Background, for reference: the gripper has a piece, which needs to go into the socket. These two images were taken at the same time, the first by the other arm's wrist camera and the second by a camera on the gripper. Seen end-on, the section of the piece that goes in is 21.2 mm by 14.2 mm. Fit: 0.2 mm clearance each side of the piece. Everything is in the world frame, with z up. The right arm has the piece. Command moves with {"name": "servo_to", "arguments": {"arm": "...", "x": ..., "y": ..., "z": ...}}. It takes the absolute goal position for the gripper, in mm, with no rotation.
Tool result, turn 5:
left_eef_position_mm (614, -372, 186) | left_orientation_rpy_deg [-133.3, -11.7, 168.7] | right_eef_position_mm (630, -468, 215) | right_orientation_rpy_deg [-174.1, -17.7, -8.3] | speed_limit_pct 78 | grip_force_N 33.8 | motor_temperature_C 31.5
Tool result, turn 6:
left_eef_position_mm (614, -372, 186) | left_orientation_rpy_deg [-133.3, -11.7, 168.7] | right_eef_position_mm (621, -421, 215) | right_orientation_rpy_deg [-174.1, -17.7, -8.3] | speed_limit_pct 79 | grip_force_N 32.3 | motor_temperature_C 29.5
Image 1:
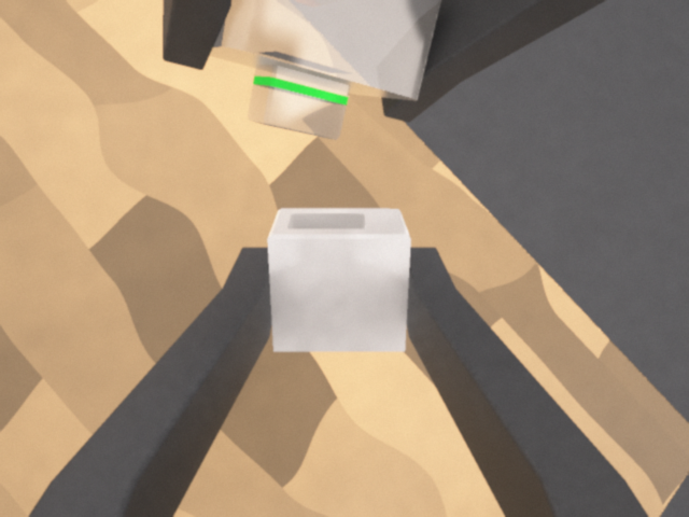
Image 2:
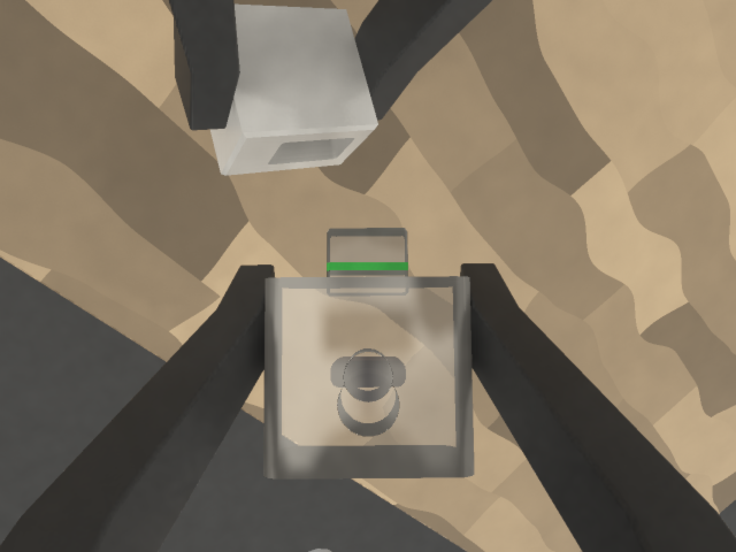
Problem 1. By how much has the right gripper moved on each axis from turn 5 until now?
(-9, 47, 0)
